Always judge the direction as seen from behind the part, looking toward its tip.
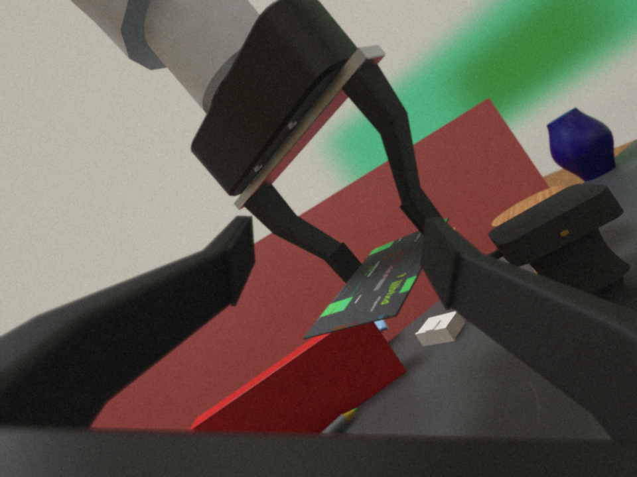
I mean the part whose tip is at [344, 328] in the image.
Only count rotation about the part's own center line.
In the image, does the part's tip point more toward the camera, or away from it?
Toward

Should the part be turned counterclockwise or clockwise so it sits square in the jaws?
Clockwise

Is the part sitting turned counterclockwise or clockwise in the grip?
Counterclockwise
